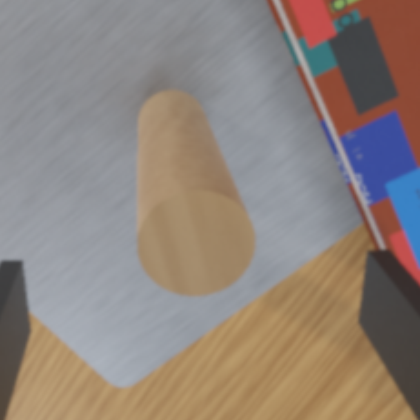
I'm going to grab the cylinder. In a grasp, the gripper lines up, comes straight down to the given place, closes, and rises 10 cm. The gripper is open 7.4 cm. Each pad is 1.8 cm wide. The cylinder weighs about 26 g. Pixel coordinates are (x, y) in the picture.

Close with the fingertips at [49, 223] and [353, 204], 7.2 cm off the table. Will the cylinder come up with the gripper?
No
